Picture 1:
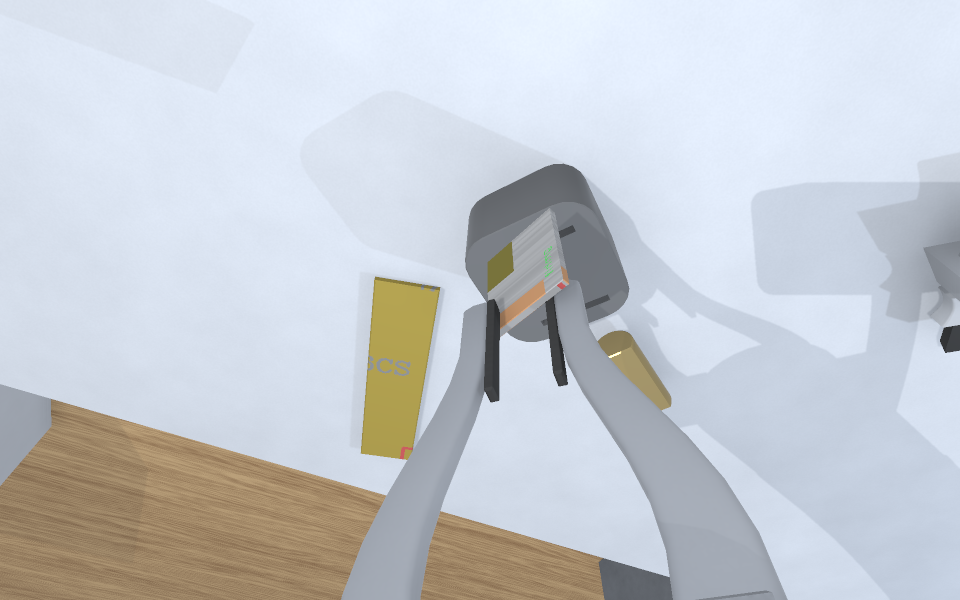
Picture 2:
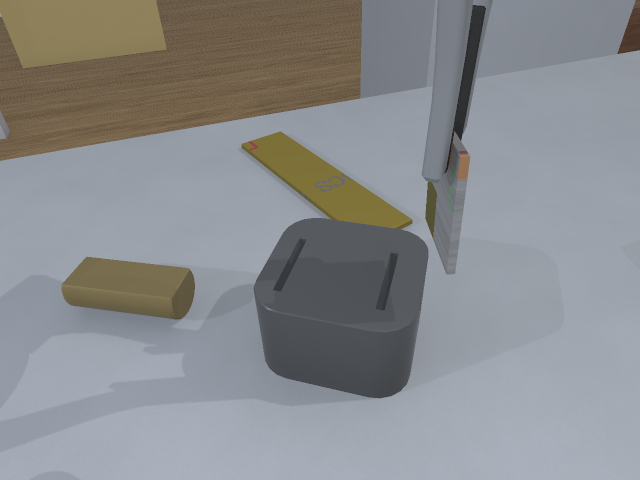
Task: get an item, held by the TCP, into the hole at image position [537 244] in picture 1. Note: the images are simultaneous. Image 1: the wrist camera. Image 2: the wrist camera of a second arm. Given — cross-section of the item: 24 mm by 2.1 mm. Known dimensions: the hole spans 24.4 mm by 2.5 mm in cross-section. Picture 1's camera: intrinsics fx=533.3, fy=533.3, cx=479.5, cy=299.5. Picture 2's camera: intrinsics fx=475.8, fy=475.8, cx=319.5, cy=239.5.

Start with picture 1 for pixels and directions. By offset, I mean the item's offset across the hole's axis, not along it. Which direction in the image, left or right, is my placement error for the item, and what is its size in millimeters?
Left, 5 mm
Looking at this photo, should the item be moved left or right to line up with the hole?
It should be moved right.
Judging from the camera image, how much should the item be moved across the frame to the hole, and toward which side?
5 mm toward the right
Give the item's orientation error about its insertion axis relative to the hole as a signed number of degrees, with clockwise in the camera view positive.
-18°
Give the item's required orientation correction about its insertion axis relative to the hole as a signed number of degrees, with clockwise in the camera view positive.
18°
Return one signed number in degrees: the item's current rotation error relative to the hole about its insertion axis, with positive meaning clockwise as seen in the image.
-18
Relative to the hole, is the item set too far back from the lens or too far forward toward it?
Too far forward toward the lens, 11 mm.
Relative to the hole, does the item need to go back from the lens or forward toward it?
Back from the lens, 11 mm.
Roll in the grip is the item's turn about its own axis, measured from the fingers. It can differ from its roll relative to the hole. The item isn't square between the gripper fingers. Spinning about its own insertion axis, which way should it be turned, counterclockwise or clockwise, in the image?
clockwise
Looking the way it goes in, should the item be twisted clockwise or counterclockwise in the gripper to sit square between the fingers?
It should be twisted clockwise in the gripper.
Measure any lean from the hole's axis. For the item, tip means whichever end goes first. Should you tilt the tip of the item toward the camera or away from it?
away
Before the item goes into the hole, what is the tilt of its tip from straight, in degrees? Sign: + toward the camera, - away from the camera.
+2°
